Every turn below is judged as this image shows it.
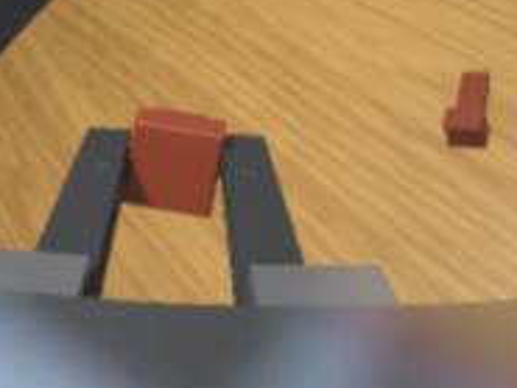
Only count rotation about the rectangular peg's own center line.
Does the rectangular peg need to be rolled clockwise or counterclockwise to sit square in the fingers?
counterclockwise
